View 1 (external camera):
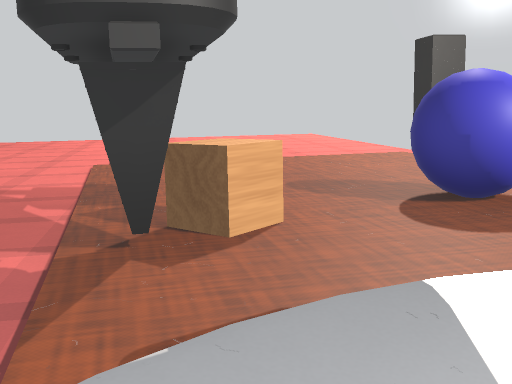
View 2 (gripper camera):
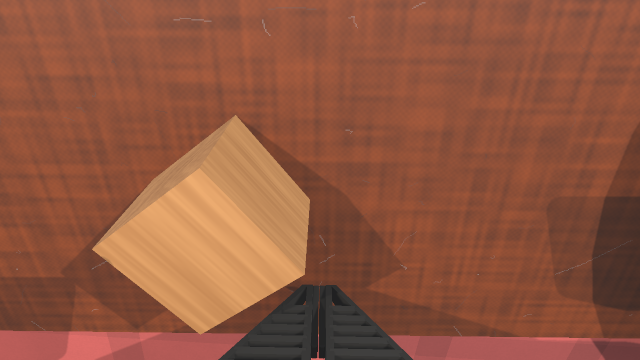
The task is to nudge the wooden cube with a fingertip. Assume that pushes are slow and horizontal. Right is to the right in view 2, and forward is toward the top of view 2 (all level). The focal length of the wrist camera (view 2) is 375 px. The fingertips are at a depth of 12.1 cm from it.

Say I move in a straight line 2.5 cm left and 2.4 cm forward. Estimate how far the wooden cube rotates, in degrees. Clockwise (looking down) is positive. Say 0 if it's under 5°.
38

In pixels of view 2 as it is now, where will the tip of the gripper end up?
[233, 228]
